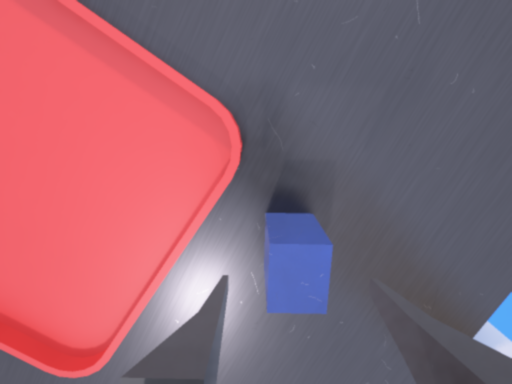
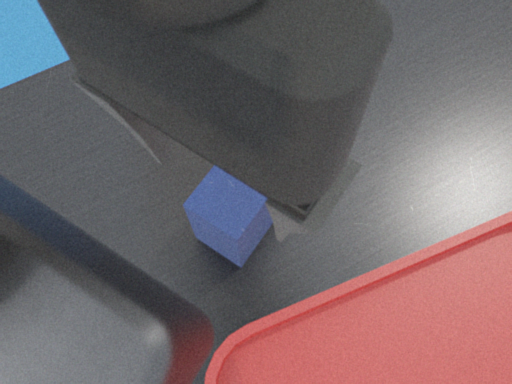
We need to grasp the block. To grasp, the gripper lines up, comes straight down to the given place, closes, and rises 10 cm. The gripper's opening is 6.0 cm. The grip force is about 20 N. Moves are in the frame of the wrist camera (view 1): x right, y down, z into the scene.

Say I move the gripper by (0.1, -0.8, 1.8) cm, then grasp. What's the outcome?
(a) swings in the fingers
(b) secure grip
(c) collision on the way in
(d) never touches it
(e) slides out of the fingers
d

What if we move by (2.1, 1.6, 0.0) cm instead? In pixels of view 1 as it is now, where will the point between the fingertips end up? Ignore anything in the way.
(349, 321)

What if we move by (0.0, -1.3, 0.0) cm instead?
(299, 253)
